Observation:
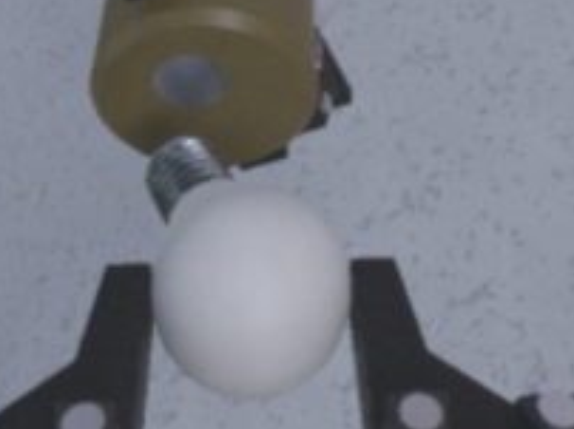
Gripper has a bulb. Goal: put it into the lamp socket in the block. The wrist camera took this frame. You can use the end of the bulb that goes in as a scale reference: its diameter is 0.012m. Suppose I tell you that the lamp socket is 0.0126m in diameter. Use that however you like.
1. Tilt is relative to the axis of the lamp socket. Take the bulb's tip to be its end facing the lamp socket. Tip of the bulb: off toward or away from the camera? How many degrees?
Away, 16°

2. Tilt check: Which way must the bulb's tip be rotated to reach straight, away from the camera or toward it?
The tip must be rotated 16° toward the camera.

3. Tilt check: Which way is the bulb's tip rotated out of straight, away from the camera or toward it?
The tip is rotated 16° away from the camera.

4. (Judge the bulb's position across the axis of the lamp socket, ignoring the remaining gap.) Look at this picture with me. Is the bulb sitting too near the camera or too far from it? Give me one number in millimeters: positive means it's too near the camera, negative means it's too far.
+1.5 mm

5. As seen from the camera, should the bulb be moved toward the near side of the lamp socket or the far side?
far

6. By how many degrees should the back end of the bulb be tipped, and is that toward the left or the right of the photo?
23°, toward the left.

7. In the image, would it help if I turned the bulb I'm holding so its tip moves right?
Yes

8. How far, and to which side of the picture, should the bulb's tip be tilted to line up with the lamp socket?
23° to the right
